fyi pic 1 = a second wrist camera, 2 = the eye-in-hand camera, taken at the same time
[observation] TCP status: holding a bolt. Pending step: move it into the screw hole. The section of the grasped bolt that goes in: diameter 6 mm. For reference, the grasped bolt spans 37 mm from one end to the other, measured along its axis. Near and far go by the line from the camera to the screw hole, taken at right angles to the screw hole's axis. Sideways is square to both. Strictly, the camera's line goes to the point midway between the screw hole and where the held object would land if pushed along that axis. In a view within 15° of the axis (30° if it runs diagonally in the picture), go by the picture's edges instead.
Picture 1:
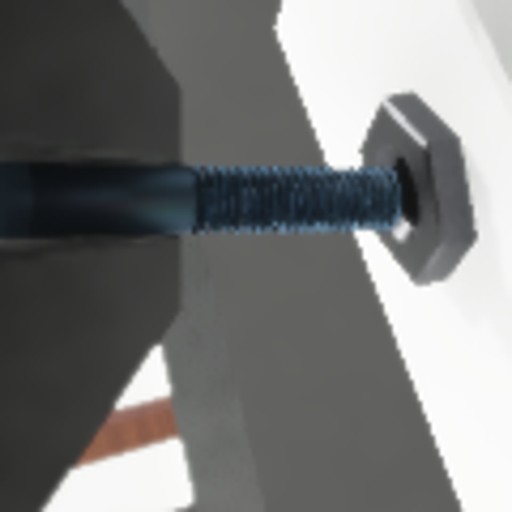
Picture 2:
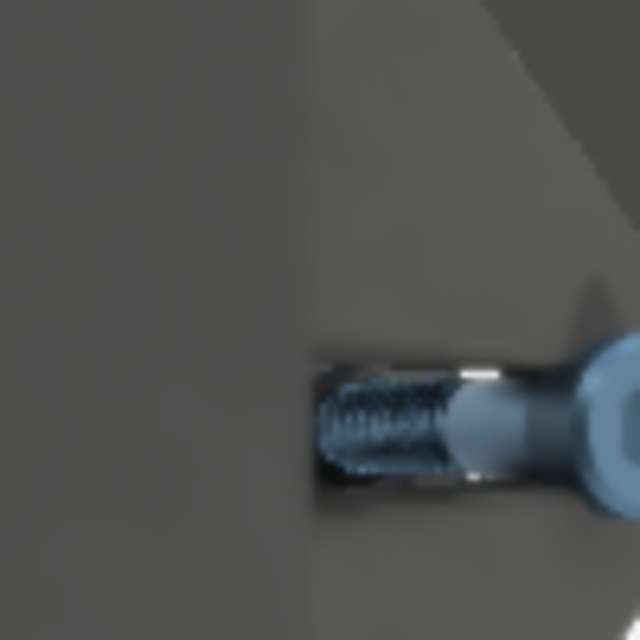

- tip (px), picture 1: (390, 199)
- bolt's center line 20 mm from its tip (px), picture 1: (169, 199)
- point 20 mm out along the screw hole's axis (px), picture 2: (501, 364)
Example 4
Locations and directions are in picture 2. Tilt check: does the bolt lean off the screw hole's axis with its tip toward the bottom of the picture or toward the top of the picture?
up
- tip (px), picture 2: (360, 427)
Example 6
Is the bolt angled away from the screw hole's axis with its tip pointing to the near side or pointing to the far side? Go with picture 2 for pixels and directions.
far side
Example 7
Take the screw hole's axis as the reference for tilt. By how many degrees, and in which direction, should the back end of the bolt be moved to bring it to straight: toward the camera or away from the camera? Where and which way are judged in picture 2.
6°, away from the camera
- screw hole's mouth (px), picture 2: (356, 435)
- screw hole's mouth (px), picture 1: (396, 193)
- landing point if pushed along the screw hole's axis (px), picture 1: (397, 197)
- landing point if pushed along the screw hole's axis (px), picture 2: (355, 429)
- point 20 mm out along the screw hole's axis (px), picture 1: (181, 242)
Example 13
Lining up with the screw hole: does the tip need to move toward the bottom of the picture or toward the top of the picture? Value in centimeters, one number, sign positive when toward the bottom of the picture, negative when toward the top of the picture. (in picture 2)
0.03
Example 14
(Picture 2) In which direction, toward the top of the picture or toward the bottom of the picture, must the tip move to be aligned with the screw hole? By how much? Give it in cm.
down, 0.03 cm
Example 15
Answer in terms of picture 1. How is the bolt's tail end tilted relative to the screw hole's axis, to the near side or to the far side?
near side
